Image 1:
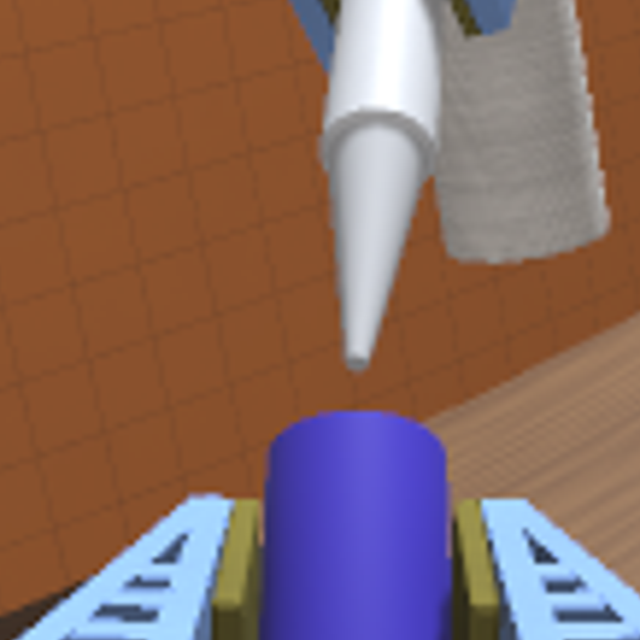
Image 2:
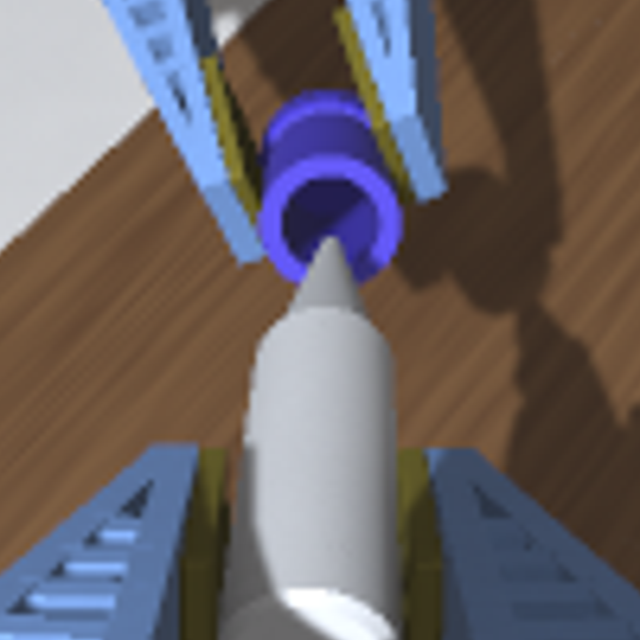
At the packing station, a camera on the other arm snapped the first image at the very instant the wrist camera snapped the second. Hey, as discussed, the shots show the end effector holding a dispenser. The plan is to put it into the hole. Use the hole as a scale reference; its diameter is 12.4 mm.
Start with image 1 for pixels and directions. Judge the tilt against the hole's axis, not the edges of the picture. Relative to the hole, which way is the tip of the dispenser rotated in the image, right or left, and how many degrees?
Left, 4.1 degrees
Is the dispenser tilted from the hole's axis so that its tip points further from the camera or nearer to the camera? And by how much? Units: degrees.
6.7° nearer
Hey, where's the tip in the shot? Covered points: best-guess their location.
(356, 363)
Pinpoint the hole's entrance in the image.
(356, 461)
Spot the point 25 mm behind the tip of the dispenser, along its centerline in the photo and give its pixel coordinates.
(373, 202)
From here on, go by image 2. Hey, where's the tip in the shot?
(331, 247)
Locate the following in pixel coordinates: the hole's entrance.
(330, 224)
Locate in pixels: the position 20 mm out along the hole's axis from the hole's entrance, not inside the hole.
(331, 264)
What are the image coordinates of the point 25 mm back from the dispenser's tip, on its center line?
(326, 334)
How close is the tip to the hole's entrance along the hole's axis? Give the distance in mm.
11.9 mm
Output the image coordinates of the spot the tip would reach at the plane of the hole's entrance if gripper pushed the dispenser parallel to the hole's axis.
(330, 224)
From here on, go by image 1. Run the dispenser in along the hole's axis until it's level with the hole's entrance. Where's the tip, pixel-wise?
(356, 461)
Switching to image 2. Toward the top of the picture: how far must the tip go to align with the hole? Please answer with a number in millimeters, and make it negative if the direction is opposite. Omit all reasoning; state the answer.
0.0
